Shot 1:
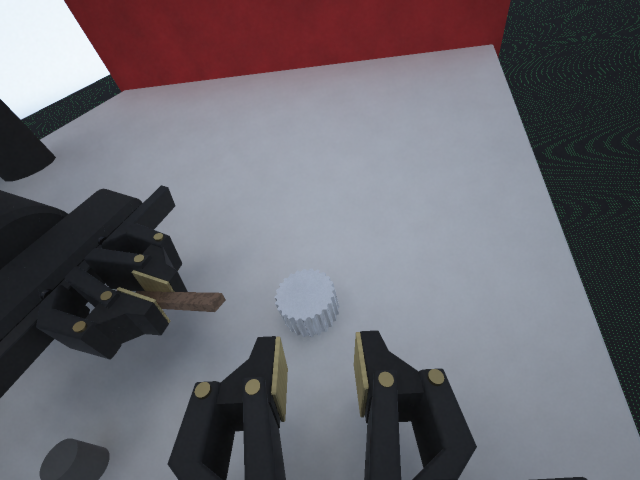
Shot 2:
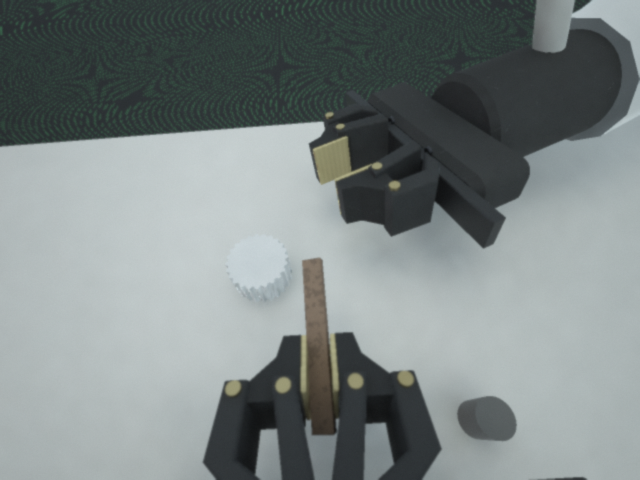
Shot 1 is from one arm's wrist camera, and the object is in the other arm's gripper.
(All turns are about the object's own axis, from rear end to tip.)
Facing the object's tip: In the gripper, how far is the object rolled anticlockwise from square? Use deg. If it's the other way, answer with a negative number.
-15
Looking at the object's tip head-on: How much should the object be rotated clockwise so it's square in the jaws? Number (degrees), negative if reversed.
-15
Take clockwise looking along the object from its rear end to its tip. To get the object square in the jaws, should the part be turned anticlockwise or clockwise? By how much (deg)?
Clockwise, 15°
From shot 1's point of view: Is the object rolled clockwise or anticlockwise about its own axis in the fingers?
Clockwise
